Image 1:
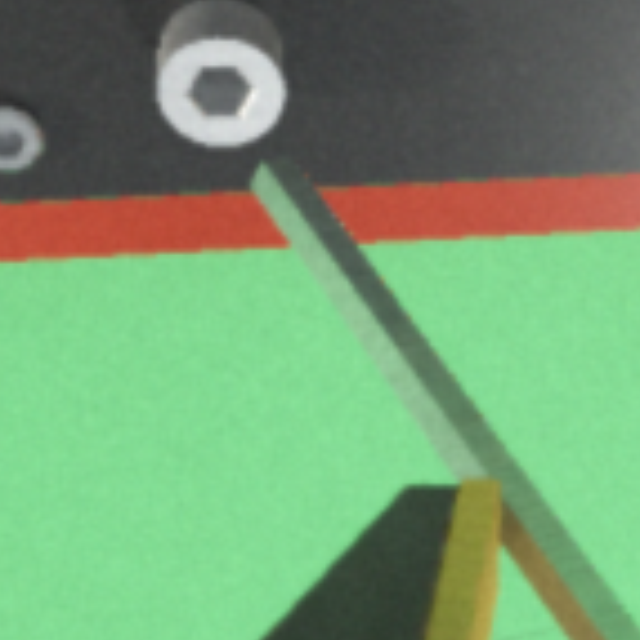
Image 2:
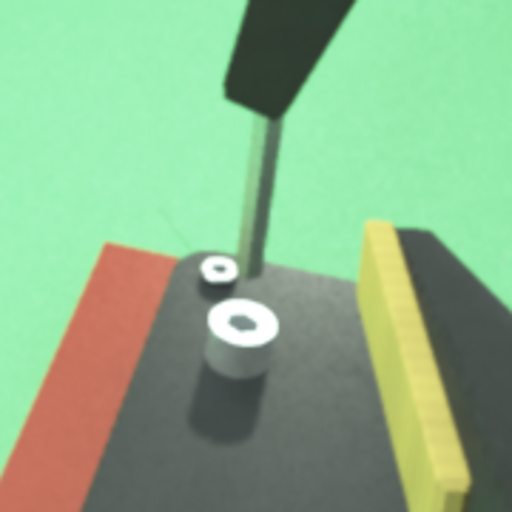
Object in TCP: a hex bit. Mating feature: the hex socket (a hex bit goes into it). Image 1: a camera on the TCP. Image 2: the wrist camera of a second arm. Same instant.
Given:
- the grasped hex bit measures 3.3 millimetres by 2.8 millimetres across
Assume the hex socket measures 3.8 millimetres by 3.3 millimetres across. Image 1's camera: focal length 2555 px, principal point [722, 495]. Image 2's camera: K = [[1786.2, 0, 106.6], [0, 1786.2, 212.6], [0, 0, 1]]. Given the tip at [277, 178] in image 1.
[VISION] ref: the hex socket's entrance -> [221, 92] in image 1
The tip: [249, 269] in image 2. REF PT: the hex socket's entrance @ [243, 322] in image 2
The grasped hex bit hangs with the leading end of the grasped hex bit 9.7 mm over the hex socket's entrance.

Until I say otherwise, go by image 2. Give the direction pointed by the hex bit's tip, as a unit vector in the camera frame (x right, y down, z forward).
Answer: [-0.01, 0.58, 0.82]
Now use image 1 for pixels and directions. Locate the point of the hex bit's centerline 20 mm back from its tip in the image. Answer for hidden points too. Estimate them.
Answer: [412, 367]
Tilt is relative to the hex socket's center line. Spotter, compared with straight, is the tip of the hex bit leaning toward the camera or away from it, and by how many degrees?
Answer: Away from the camera, 2°
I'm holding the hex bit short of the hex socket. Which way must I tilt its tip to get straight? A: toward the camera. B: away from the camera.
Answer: A
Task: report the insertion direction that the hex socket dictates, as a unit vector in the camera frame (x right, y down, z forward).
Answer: [-0.15, -0.63, 0.76]
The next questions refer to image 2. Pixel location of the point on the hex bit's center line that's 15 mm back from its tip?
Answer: [260, 184]
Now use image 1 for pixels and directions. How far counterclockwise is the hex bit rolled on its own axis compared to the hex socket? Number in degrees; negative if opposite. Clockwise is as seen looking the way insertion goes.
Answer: 0
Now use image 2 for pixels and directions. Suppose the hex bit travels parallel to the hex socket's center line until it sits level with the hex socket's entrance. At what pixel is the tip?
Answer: [237, 339]
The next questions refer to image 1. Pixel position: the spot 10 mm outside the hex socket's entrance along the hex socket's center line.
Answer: [220, 184]
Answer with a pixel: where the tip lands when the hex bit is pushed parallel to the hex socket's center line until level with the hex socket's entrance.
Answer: [274, 90]
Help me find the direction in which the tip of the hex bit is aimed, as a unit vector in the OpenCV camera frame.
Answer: [-0.46, -0.57, 0.68]
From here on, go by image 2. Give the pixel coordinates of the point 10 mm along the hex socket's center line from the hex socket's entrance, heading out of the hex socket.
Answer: [255, 249]
